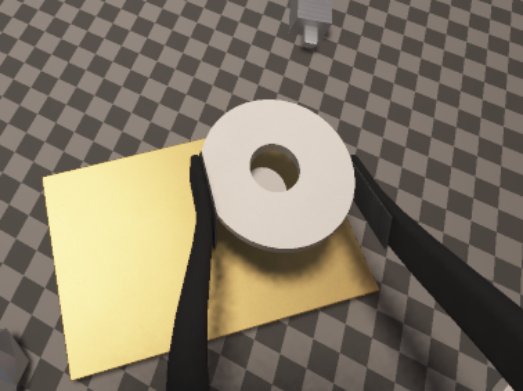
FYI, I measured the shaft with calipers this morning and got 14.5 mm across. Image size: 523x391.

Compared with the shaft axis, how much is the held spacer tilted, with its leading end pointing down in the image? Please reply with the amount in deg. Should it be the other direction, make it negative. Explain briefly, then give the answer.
Leading end at [273, 173]
10 mm back along its center line: [274, 163]
If it were straight, that would be at [282, 165]
The difference has a component of 2.9 px up in the image
At about 3.38 px/mm, that's 2.9 / 3.38 = 0.9 mm
Its tail end leans asin(0.9 / 10) = 5° that way, so its leading end points down in the image
Final answer: +5

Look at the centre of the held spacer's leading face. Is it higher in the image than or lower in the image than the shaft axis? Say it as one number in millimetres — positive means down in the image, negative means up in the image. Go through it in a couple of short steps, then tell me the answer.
Leading end at [273, 173], shaft at [265, 189]
Gap along the axis ≈ 14.5 mm
Pushed straight on, it lands at [263, 184]
Its miss has a component of 4.7 px up in the image
Scale that way ≈ 3.06 px/mm
Offset = 4.7 / 3.06 = 1.5 mm
Final answer: -1.5

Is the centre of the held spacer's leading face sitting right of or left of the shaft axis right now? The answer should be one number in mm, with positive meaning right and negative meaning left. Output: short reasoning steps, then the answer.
Leading end at [273, 173], shaft at [265, 189]
Gap along the axis ≈ 14.5 mm
Pushed straight on, it lands at [263, 184]
Its miss has a component of 1.0 px left
Scale that way ≈ 2.89 px/mm
Offset = 1.0 / 2.89 = 0.3 mm
Final answer: -0.3

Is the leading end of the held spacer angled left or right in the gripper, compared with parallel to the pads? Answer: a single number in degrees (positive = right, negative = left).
+11

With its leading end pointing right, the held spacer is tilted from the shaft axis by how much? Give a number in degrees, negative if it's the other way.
+11

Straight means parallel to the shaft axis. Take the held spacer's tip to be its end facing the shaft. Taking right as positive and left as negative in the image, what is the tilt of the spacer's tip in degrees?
11°

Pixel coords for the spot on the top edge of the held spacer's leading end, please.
[262, 107]

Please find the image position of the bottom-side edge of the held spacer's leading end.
[287, 253]

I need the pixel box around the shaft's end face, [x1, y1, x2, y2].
[244, 167, 286, 211]
